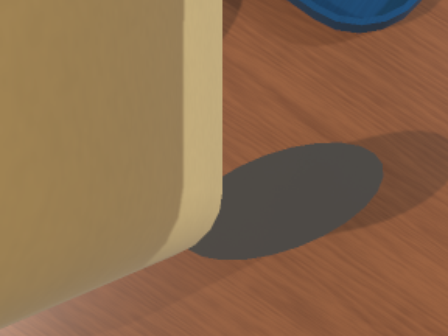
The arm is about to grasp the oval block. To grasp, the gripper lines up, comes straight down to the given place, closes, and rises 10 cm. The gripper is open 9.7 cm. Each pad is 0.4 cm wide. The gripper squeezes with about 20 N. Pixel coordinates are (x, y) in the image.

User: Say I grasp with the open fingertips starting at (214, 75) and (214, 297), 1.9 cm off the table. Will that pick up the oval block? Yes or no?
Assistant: Yes
